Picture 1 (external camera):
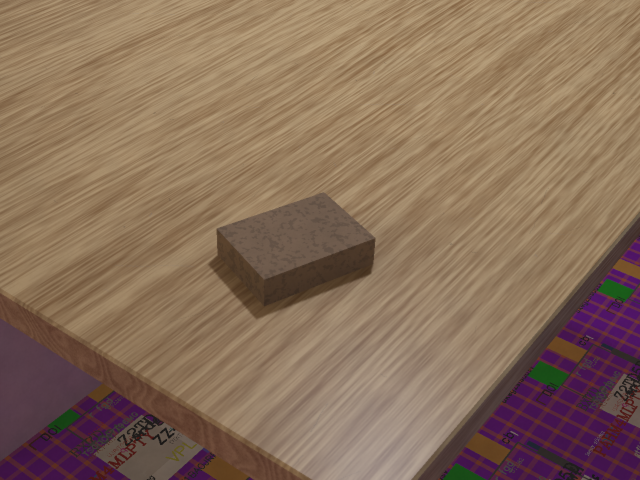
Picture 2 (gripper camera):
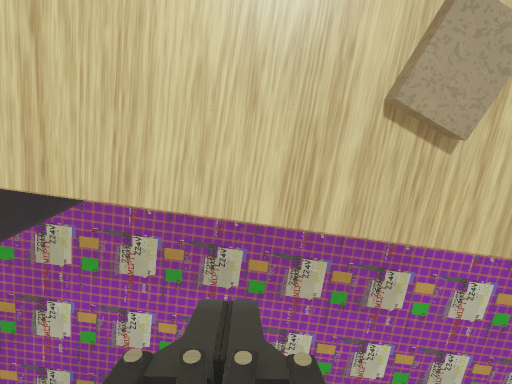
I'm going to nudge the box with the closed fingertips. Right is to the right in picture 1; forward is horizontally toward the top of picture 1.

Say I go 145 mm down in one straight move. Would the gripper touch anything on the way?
No
